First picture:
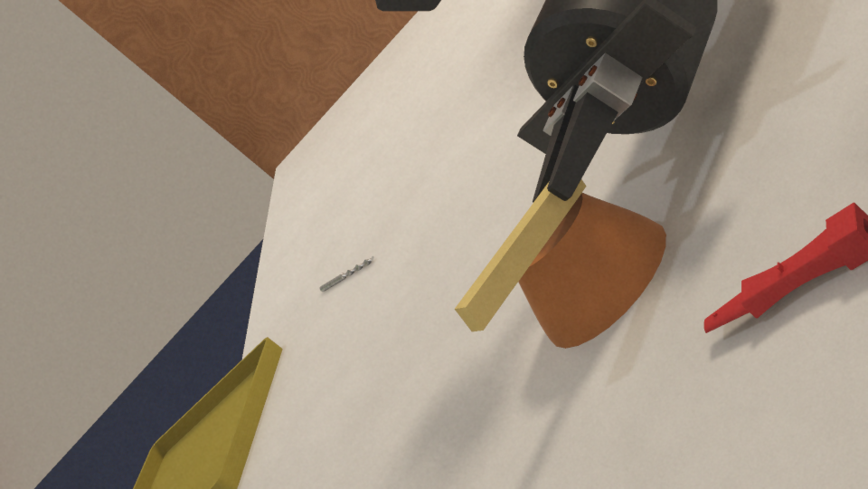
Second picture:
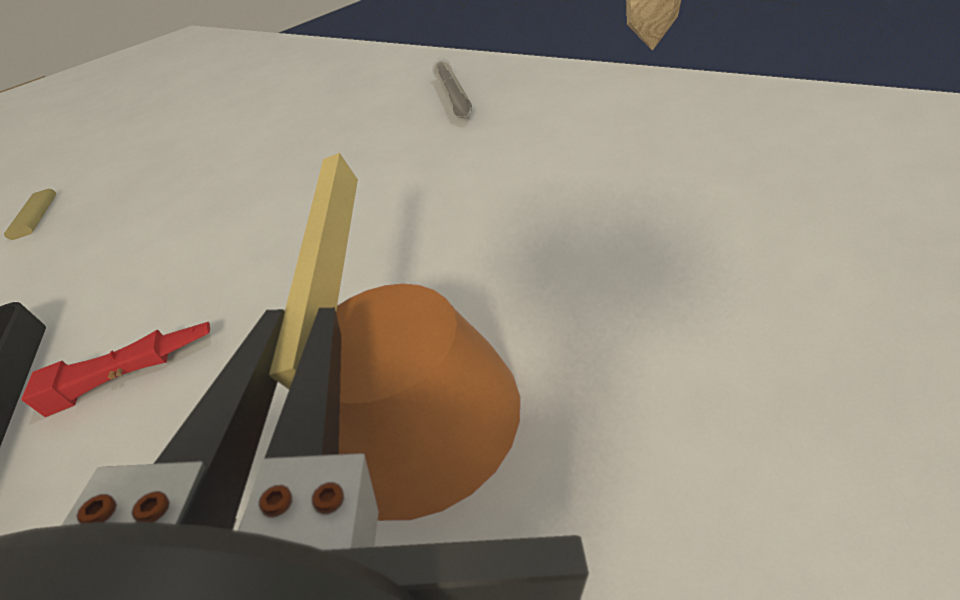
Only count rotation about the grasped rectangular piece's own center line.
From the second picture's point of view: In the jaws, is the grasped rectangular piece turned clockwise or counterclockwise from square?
Counterclockwise
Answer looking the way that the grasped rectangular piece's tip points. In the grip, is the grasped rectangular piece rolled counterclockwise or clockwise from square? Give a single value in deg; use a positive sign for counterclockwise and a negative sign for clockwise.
21
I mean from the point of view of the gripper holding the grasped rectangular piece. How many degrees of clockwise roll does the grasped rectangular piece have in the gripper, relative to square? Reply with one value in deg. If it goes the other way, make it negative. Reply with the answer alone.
-21
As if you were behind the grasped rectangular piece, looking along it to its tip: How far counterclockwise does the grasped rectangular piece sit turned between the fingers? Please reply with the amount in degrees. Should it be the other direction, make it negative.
21
